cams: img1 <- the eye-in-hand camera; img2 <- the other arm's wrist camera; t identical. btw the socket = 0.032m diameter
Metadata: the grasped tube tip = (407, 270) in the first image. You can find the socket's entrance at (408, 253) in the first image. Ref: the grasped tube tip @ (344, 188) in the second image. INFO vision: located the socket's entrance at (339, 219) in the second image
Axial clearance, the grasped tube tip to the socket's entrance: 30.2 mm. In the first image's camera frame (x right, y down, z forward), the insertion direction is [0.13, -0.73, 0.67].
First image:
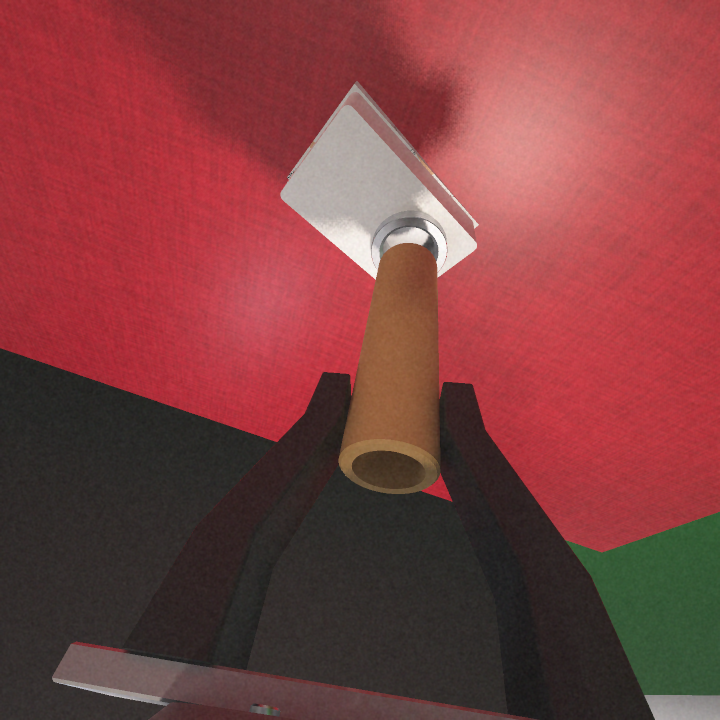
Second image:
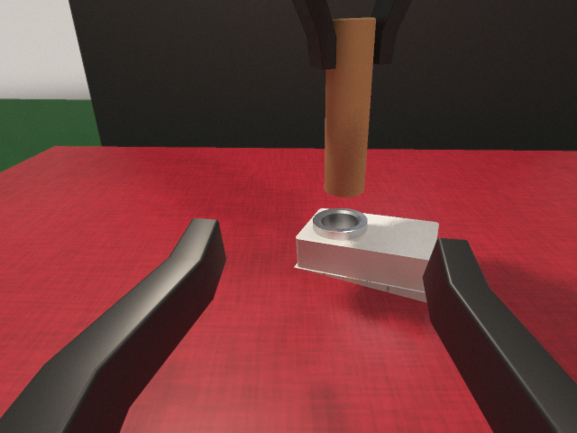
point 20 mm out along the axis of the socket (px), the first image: (407, 271)
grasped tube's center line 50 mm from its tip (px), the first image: (401, 328)
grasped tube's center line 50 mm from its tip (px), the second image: (346, 126)
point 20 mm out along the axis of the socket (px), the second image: (339, 197)
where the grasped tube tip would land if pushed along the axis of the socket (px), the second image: (344, 222)
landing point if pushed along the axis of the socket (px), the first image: (409, 241)
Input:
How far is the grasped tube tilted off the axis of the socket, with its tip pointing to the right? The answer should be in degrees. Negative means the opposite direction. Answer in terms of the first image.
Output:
+1
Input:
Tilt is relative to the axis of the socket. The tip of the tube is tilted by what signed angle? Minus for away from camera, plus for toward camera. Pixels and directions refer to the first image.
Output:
-3°
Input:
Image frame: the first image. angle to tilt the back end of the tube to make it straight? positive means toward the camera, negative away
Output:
-3°
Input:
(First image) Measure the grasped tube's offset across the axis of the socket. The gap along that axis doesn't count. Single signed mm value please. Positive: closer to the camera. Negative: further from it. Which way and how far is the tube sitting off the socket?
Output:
8
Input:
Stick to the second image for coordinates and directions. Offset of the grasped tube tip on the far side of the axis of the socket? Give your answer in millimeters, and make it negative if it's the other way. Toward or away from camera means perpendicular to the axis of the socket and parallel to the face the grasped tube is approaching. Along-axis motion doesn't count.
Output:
-7
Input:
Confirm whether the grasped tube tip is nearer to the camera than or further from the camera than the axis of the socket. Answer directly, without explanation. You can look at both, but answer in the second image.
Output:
nearer
